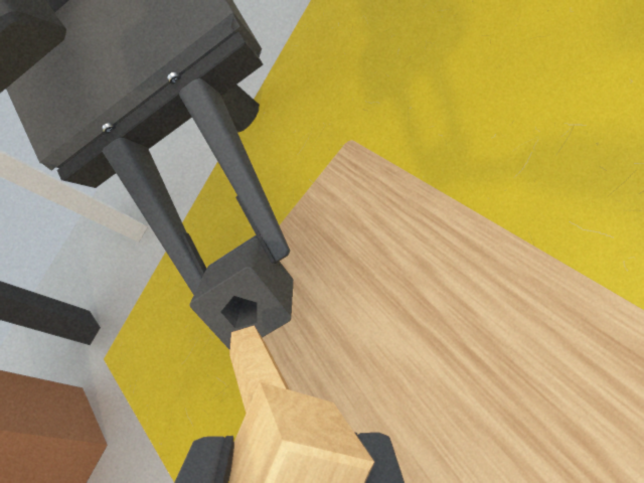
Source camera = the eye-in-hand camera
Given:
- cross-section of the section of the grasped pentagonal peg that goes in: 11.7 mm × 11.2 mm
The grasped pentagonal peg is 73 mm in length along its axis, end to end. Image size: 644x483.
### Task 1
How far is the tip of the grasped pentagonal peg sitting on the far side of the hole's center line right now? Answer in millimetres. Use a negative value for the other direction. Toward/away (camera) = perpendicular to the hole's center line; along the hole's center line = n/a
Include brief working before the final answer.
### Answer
Tip at (246, 342), hole at (240, 312)
Gap along the axis ≈ 11.3 mm
Pushed straight in, it lands at (250, 322)
Its miss has a component of 8.3 px away from the camera
Scale that way ≈ 2.49 px/mm
Offset = 8.3 / 2.49 = 3.3 mm
Answer: +3.3
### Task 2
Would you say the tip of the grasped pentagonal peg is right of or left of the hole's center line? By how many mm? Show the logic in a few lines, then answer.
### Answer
Tip at (246, 342), hole at (240, 312)
Gap along the axis ≈ 11.3 mm
Pushed straight in, it lands at (250, 322)
Its miss has a component of 11.9 px right
Scale that way ≈ 2.95 px/mm
Offset = 11.9 / 2.95 = 4.0 mm
Answer: right, 4.0 mm
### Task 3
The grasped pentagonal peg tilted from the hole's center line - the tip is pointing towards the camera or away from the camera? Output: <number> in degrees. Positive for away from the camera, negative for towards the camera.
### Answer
+18
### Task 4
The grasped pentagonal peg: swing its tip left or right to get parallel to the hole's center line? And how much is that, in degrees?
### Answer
right, 12 degrees
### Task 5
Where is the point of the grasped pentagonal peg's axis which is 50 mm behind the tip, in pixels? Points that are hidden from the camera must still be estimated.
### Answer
(280, 427)
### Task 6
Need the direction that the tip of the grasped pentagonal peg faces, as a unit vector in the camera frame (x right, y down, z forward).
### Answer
[-0.31, -0.13, 0.94]
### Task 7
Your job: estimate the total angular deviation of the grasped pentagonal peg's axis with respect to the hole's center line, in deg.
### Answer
22 degrees
